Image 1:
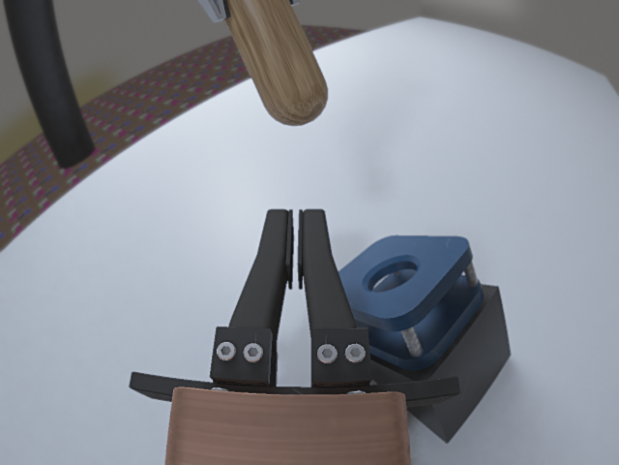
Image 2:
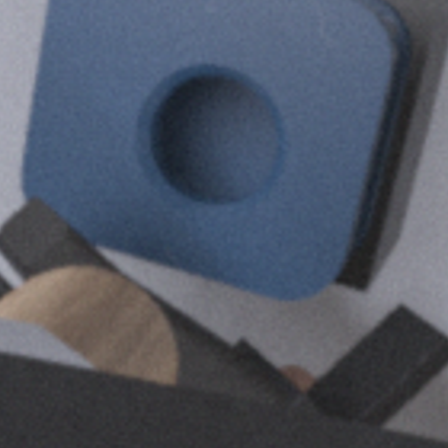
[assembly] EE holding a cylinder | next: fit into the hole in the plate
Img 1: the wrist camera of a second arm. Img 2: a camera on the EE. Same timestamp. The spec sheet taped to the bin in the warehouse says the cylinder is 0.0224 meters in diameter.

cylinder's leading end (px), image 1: [307, 123]
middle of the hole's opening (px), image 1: [390, 272]
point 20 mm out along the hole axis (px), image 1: [372, 233]
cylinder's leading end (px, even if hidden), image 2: [105, 337]
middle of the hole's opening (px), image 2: [209, 141]
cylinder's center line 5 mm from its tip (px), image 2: [93, 349]
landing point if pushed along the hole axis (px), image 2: [250, 218]
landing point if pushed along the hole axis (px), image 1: [389, 292]
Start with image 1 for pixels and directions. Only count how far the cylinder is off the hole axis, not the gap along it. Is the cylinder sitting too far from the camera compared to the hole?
No
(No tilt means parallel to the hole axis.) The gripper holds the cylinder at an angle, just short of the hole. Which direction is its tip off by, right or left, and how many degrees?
Left, 4.4 degrees
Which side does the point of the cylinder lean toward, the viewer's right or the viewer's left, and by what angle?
The viewer's left, 4.4°
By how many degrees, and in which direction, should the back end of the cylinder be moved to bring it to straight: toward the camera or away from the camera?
3.0°, away from the camera
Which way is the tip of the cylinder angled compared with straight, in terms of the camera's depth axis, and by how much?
Away from the camera, 3.0°
